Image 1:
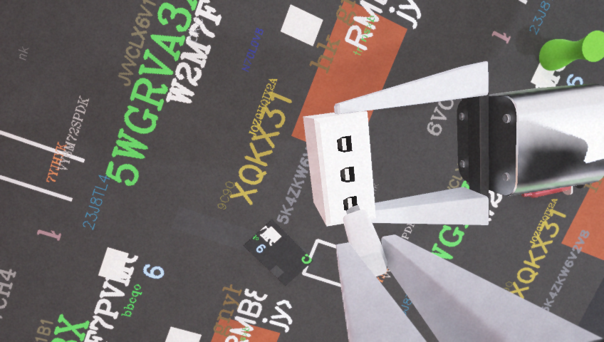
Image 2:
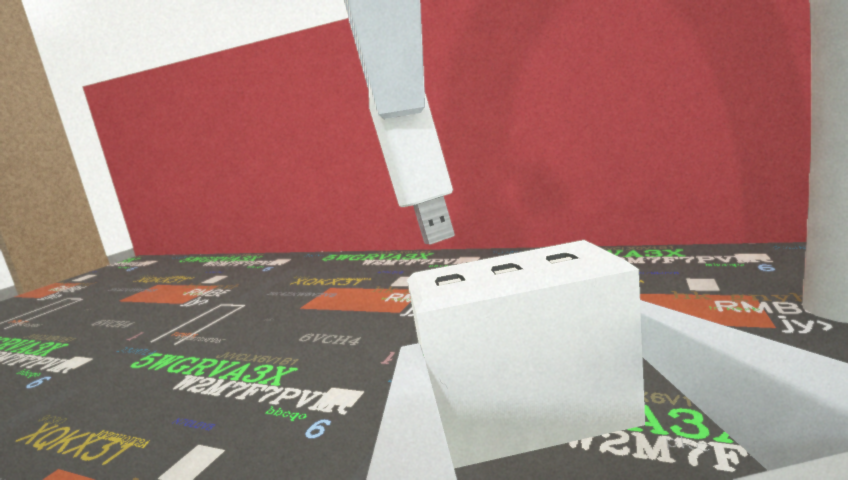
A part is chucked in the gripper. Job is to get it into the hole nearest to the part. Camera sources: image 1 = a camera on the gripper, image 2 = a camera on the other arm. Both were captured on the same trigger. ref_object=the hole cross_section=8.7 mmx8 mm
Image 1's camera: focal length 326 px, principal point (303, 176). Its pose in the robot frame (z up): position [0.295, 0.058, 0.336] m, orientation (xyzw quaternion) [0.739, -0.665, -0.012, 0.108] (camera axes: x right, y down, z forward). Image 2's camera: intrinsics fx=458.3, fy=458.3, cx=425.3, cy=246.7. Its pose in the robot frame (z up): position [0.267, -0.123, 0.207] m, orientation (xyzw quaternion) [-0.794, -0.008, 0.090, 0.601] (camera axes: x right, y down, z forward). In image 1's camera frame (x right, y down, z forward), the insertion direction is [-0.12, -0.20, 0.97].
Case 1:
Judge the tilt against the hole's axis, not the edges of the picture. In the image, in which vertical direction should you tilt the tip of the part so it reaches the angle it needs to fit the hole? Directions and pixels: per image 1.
Down
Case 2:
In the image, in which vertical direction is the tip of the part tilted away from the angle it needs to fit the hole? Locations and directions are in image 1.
Up
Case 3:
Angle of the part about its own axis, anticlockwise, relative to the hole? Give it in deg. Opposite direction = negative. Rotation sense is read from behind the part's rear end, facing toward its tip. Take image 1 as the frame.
14
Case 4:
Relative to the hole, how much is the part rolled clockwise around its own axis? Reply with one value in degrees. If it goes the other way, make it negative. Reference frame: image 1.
-14
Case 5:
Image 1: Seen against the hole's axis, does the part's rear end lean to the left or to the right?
left
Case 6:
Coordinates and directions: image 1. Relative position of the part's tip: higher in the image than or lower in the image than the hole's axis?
lower
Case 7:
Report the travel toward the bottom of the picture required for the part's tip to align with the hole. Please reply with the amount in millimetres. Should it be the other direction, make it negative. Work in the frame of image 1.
-1.5
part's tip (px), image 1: (353, 213)
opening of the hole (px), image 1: (350, 204)
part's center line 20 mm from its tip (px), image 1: (360, 231)
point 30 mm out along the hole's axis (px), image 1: (366, 221)
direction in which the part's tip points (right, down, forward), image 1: [-0.01, -0.33, 0.94]
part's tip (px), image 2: (438, 239)
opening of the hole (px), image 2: (449, 279)
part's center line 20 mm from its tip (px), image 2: (418, 172)
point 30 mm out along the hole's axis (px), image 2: (433, 177)
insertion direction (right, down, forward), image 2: [0.16, 0.95, 0.25]
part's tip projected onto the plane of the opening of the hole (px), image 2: (444, 278)
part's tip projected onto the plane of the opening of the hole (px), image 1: (348, 206)
